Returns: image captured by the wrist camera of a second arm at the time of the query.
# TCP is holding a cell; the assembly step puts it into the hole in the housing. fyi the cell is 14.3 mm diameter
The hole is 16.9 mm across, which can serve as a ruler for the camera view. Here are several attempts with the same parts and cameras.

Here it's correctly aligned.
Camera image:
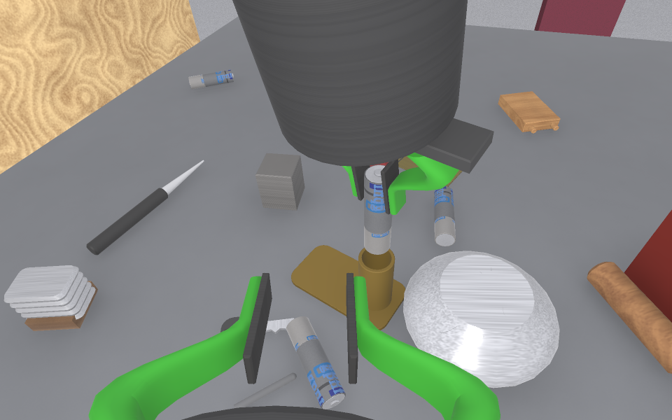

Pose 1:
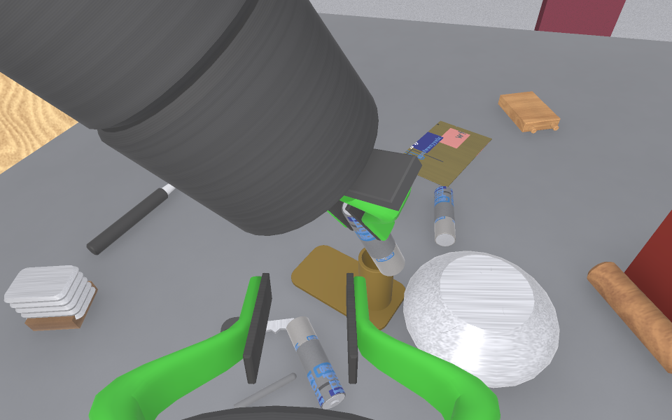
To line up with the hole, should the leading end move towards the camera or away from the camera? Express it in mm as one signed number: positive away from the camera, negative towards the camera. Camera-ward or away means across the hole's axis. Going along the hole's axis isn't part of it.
+12.9

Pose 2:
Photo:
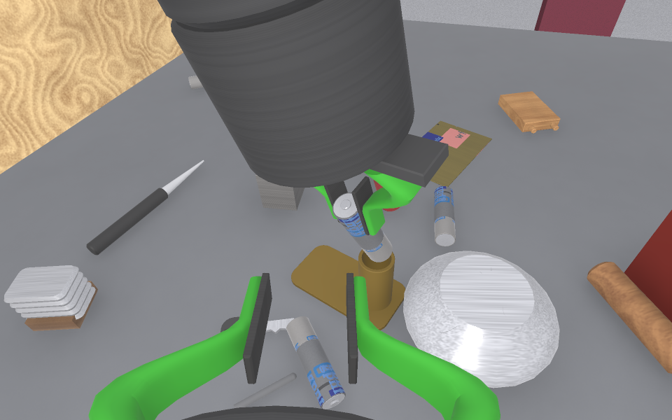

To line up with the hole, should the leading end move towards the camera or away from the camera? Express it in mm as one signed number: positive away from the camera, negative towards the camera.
+0.4

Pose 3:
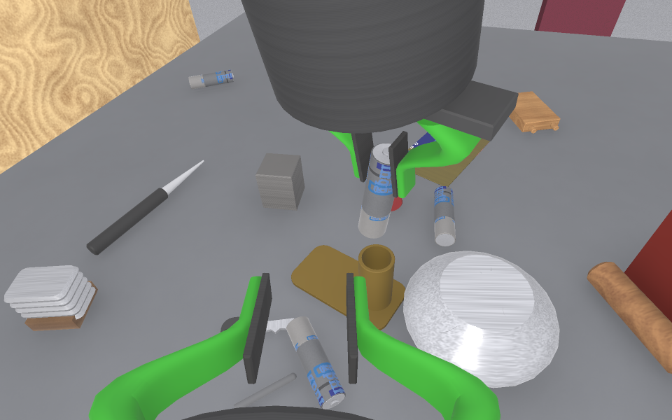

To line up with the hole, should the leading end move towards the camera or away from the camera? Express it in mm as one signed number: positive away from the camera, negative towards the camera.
+3.4

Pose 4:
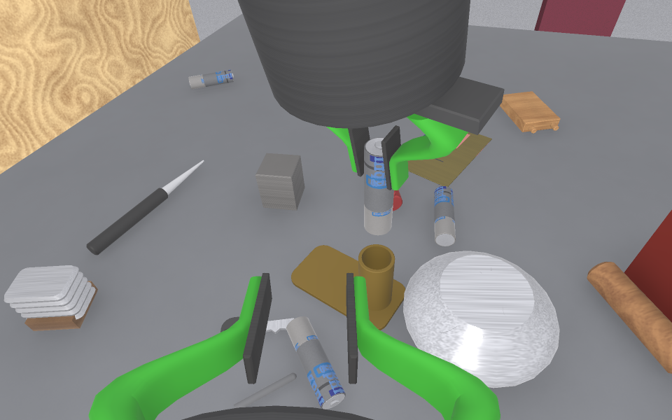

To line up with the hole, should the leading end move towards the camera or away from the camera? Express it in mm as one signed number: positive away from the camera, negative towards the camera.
0.0

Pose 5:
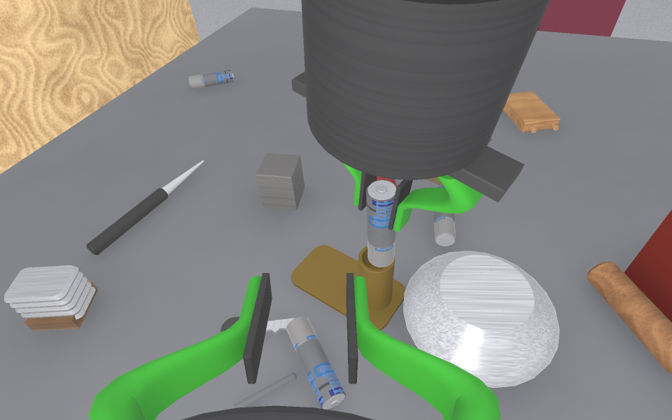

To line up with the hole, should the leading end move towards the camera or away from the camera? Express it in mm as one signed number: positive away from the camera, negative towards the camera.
+5.9
